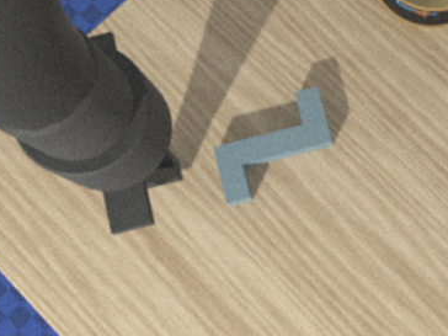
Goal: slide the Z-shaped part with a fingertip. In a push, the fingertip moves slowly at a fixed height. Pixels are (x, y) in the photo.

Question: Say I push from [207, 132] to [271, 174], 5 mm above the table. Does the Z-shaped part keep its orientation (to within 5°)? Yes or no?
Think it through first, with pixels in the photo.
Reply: In the photo, it goes mostly right.
The center of mass is at [273, 146].
The push's line passes below the center of mass.
Pushing right, below the center of mass, turns it counterclockwise.
Answer: No
